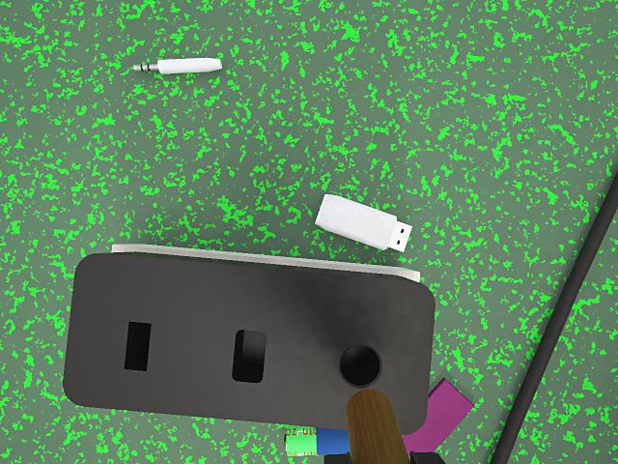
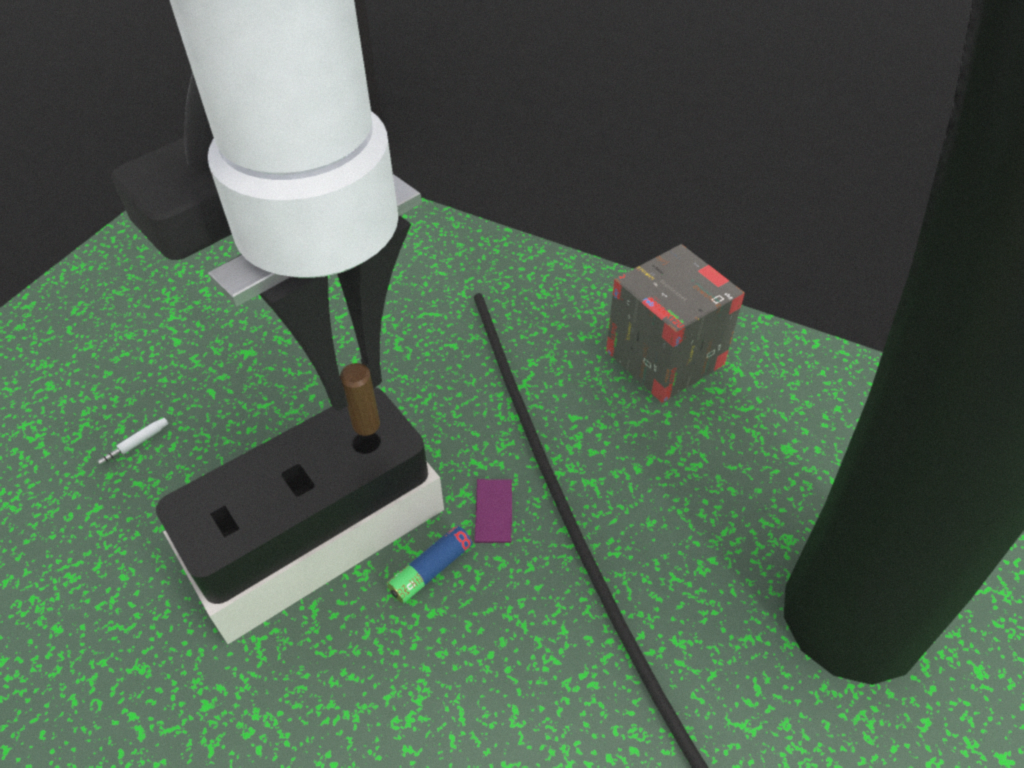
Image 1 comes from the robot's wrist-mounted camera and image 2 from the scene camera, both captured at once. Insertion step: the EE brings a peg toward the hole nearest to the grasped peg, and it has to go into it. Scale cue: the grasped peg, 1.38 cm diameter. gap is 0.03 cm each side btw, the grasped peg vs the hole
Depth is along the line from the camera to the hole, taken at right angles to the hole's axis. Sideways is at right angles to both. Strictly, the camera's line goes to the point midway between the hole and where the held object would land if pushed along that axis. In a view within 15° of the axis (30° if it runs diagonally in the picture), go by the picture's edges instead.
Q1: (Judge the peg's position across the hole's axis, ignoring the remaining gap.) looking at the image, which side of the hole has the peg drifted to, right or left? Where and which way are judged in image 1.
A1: left
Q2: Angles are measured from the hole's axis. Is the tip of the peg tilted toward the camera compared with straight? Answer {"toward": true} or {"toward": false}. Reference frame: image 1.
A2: {"toward": true}
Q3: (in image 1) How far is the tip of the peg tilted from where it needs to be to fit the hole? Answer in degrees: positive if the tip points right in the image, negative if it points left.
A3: +4.6°
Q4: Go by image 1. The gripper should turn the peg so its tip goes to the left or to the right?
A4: So the tip goes to the left.
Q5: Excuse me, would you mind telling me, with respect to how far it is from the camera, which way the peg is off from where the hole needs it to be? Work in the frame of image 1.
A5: Too far from the camera
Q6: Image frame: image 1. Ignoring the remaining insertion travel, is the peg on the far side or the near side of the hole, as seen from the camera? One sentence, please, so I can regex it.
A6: It is on the far side.
